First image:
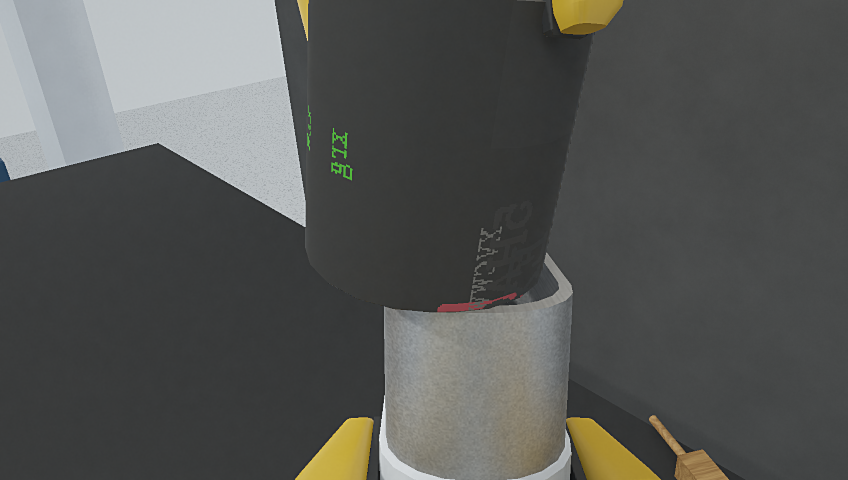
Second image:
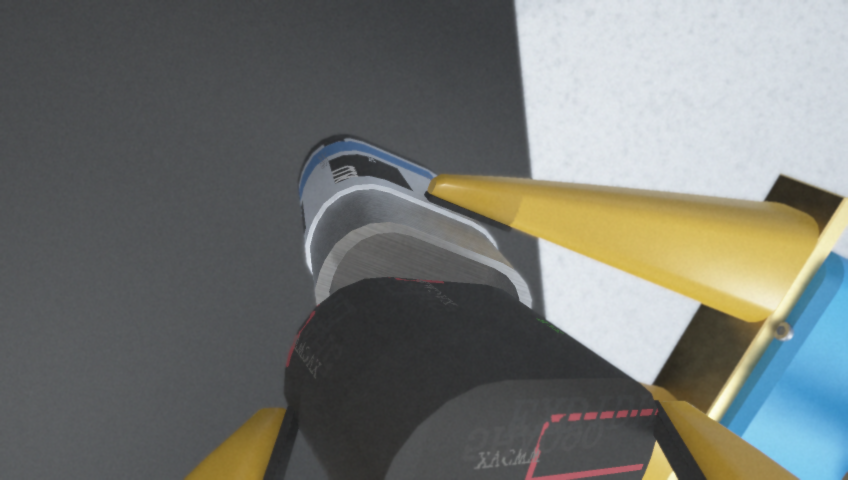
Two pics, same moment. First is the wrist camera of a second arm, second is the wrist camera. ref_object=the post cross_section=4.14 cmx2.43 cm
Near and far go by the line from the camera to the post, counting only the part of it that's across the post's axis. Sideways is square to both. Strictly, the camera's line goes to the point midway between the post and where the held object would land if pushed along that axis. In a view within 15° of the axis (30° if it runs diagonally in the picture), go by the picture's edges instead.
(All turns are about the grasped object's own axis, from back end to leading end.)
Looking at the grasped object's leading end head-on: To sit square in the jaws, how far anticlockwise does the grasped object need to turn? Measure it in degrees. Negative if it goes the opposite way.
-18.2
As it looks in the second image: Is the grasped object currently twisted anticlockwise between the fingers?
no
